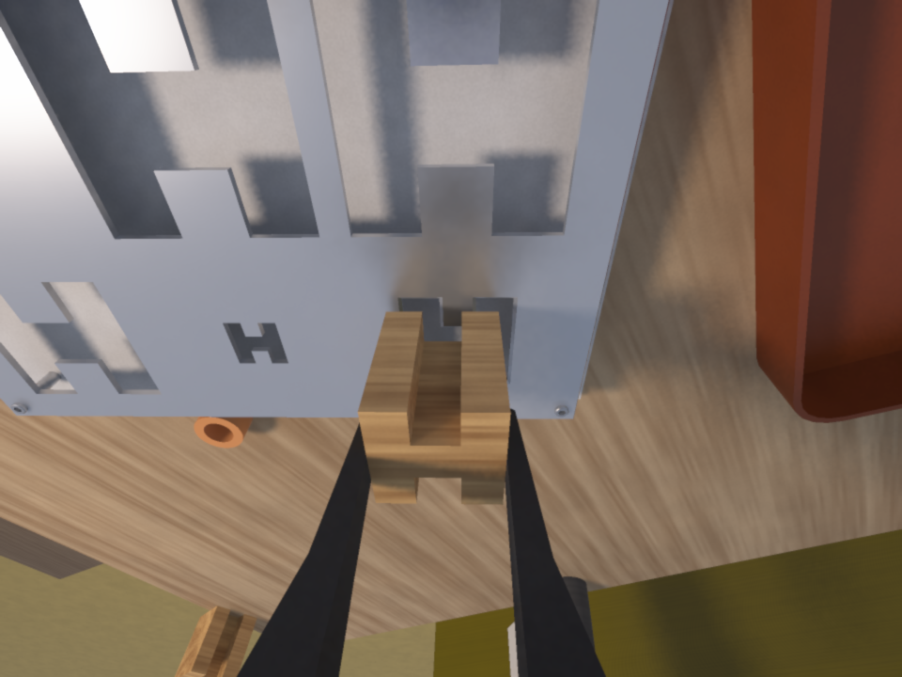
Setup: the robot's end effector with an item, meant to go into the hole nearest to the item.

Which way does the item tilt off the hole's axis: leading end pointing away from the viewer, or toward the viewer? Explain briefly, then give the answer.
If it were straight, the item would be seen about 41° from end-on
It's seen about 38° from end-on
Its tail end leans 41 - 38 = 3° toward the viewer, so its leading end points away from the viewer
Answer: Away
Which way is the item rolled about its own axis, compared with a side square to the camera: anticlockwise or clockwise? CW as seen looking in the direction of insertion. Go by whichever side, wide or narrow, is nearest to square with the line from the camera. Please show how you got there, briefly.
Across its leading end, its midline runs from (391, 356) to (496, 356)
Square to the camera, that would run from (391, 353) to (495, 359)
So it's rolled about 5° anticlockwise
Answer: Anticlockwise
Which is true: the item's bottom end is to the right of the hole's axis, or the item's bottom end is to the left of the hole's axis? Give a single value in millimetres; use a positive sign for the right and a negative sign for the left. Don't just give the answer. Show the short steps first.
Leading end at (443, 356), hole at (458, 344)
Gap along the axis ≈ 5.2 mm
Pushed straight in, it lands at (444, 346)
Its miss has a component of 13.8 px to the left
Scale that way ≈ 2.98 px/mm
Offset = 13.8 / 2.98 = 4.6 mm
Answer: -4.6
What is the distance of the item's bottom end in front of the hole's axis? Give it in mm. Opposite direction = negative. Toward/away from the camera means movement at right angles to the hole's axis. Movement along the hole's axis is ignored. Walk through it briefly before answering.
Leading end at (443, 356), hole at (458, 344)
Gap along the axis ≈ 5.2 mm
Pushed straight in, it lands at (444, 346)
Its miss has a component of 2.9 px away from the viewer
Scale that way ≈ 2.31 px/mm
Offset = 2.9 / 2.31 = 1.3 mm
Answer: -1.3
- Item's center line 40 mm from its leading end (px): (437, 453)
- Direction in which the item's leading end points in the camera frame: [0.03, -0.58, 0.82]
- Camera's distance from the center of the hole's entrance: 14.5 cm
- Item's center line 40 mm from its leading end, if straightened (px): (437, 458)
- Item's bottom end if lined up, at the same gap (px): (457, 354)
